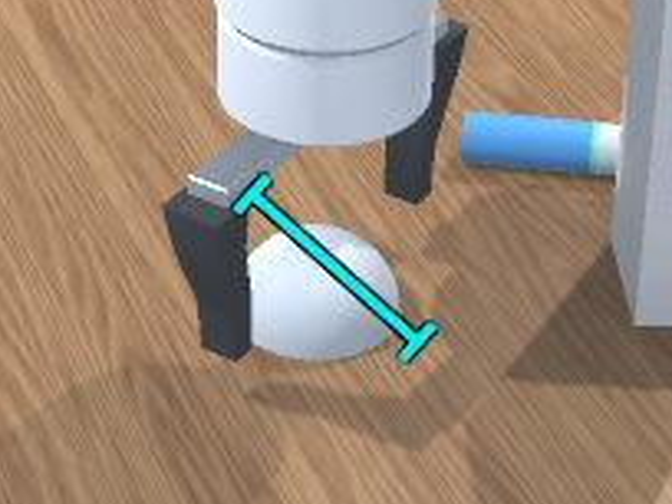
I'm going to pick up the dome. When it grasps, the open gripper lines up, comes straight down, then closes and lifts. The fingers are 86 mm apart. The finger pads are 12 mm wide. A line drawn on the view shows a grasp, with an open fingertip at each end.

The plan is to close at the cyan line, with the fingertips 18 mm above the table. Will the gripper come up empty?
Yes
